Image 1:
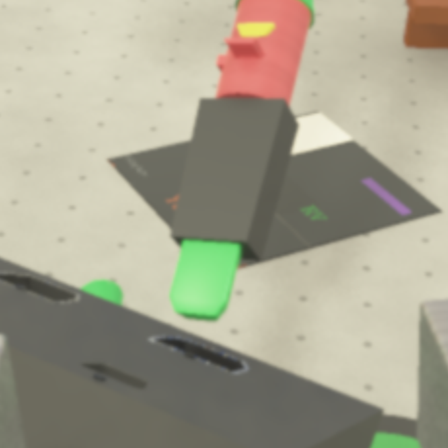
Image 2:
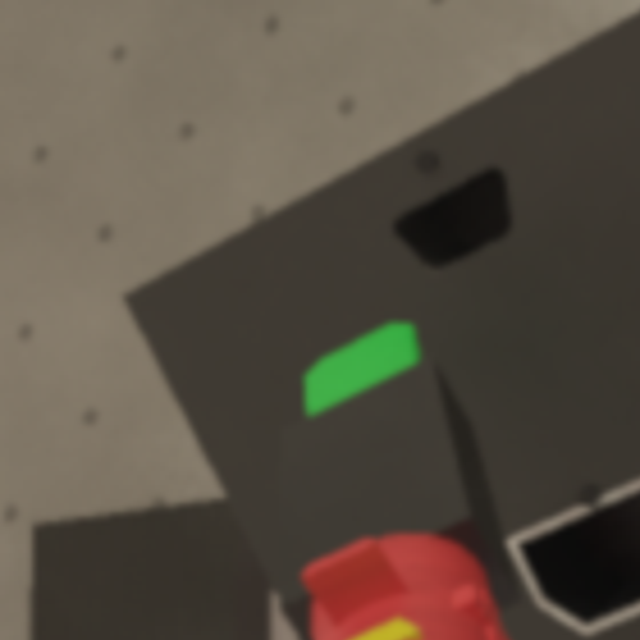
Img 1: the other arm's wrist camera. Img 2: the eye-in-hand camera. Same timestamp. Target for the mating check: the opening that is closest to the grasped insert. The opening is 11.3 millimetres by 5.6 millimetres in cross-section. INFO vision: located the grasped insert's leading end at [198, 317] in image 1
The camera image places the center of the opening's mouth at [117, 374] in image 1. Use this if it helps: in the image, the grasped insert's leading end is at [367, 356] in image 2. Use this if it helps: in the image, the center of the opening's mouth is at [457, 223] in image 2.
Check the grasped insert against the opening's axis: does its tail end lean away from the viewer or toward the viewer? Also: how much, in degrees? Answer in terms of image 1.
30° away
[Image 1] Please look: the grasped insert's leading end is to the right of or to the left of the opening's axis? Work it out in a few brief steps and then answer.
Leading end at [198, 317], opening at [117, 374]
Gap along the axis ≈ 11.8 mm
Pushed straight in, it lands at [178, 386]
Its miss has a component of 61.8 px to the right
Scale that way ≈ 6.28 px/mm
Offset = 61.8 / 6.28 = 9.8 mm
Answer: right
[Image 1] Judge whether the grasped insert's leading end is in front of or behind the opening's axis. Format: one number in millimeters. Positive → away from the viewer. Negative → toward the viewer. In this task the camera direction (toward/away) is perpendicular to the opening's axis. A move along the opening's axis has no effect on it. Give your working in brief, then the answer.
Image 1: leading end at [198, 317], opening at [117, 374]
Image 2: leading end at [367, 356], opening at [457, 223]
Let g be the gap along the axis, d the offset away from image 1's camera, and s the offset to the right in image 1
s ≈ 9.8 mm
In image 1 it looks 12.0 mm out along the axis: 0.96 g + 0.27 d - 0.01 s = 12.0
In image 2 it looks 7.1 mm across the axis (down is positive): 0.87 d + 0.49 s = 7.1
Solving: g = 11.9 mm, d = 2.6 mm
Answer: 2.6
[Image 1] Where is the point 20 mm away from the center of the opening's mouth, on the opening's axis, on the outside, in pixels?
[150, 252]
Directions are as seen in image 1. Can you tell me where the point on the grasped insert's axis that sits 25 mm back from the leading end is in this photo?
[234, 174]
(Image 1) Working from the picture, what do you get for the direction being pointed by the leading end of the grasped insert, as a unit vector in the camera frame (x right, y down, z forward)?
[-0.23, 0.95, -0.23]
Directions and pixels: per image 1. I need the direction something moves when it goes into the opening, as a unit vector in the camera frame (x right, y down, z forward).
[-0.27, 0.92, 0.29]
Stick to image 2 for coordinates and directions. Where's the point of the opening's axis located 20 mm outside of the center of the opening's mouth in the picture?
[372, 259]
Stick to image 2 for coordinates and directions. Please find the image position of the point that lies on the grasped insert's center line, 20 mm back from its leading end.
[384, 482]
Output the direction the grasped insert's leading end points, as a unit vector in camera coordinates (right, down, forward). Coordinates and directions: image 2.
[-0.09, -0.59, 0.80]
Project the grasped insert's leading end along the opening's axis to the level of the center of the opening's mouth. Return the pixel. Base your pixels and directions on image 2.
[416, 330]
